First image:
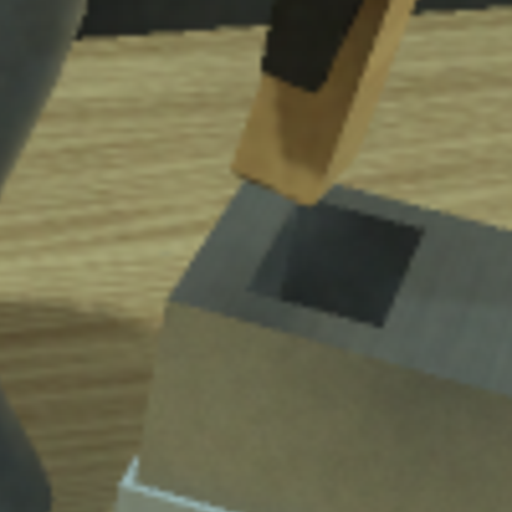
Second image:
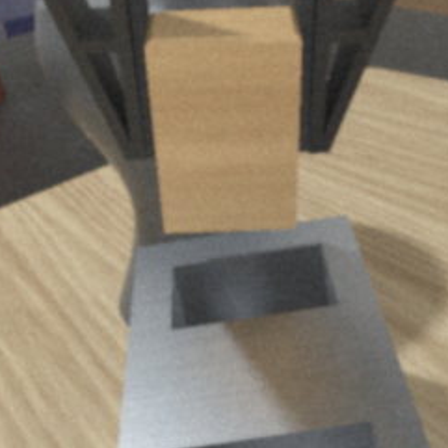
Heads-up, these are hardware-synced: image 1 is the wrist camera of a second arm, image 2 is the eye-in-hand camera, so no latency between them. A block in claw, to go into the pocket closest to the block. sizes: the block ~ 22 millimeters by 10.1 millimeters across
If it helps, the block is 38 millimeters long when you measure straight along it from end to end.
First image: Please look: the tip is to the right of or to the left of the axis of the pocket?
left

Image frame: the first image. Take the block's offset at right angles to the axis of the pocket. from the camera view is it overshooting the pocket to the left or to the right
to the left

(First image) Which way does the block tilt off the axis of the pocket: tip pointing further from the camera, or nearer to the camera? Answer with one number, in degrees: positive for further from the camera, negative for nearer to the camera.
-6

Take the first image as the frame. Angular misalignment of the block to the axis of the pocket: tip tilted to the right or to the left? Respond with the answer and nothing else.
left

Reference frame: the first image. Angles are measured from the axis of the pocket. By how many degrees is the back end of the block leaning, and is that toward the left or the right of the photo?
8°, toward the right.

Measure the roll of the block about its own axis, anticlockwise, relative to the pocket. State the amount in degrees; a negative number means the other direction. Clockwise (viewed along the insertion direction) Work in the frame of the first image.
-3

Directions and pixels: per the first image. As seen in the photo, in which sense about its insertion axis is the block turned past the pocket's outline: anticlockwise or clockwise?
clockwise

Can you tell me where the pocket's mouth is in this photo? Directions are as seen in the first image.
(338, 258)

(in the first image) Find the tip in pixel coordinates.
(293, 168)

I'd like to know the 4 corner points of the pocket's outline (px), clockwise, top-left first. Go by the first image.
(300, 195), (425, 229), (382, 328), (245, 290)

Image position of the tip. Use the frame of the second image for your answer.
(229, 213)

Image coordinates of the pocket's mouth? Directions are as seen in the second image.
(250, 284)

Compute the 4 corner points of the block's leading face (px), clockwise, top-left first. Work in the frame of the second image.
(172, 199), (285, 195), (290, 229), (170, 232)

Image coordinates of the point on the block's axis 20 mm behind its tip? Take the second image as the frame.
(225, 120)

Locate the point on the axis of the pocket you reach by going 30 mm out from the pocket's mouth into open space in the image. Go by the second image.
(221, 133)

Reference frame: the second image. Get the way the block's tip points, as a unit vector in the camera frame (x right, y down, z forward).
[0.05, 0.84, 0.53]

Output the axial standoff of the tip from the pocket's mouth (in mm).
10.1

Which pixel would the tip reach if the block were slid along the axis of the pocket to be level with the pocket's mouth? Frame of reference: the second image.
(238, 259)

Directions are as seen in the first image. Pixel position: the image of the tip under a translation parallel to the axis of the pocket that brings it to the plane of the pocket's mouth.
(277, 248)

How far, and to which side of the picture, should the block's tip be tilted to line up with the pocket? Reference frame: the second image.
7° to the right

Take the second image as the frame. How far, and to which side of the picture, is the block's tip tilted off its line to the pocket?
7° to the left
